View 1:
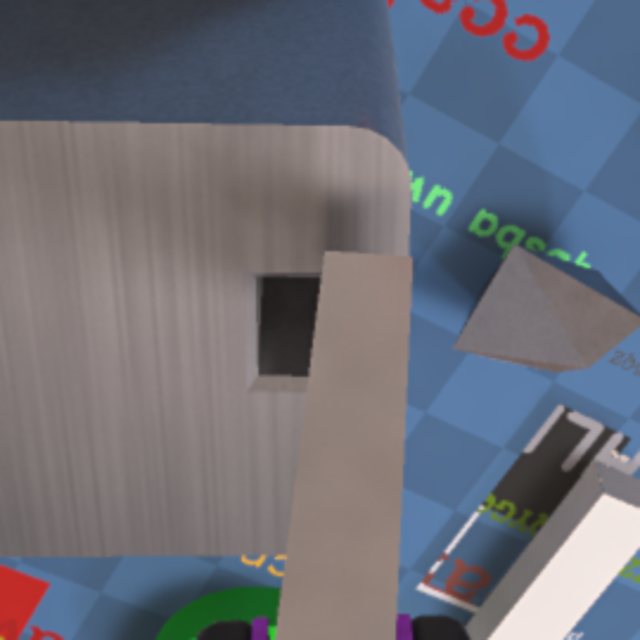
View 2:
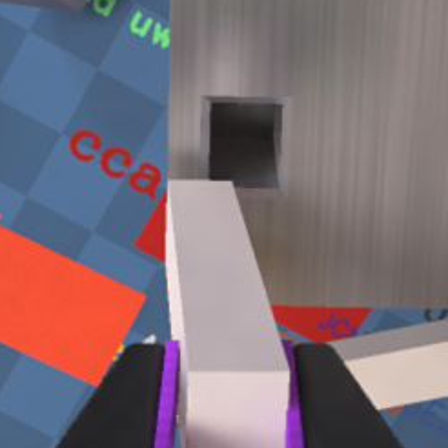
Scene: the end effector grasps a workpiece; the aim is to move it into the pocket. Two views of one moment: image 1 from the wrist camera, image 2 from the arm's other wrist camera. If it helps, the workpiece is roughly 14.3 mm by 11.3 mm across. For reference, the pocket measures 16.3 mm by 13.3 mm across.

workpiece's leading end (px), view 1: (366, 300)
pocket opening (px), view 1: (304, 333)
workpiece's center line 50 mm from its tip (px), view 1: (344, 566)
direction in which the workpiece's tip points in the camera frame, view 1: [0.02, -0.66, 0.75]
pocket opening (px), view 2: (245, 148)
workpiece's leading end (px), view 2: (198, 219)
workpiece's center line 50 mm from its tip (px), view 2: (218, 332)
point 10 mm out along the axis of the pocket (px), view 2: (246, 165)
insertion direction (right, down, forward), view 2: [0.00, -0.26, 0.97]
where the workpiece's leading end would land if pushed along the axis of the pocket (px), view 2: (199, 202)
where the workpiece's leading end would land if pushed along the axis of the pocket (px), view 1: (364, 267)

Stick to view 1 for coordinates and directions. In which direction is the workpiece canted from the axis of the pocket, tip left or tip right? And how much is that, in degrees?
right, 5°

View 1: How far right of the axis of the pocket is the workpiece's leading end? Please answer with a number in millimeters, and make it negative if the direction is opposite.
8.6

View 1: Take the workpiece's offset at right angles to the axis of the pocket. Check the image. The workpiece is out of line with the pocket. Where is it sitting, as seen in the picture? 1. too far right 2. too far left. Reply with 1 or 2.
1

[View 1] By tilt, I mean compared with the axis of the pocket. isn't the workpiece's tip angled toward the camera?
yes

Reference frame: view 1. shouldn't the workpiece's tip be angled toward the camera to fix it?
no

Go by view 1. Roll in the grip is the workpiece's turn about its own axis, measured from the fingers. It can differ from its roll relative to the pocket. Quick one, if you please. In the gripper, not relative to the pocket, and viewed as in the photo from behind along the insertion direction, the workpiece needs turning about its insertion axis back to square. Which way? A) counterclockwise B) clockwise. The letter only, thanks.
A

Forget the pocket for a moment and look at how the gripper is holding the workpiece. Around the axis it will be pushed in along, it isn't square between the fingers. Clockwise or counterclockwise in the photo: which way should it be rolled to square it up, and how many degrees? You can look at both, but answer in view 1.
counterclockwise, 2 degrees

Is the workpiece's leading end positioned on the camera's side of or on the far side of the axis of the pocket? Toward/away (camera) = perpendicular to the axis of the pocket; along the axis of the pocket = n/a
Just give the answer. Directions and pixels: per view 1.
camera's side

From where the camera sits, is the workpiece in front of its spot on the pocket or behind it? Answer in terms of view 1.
in front
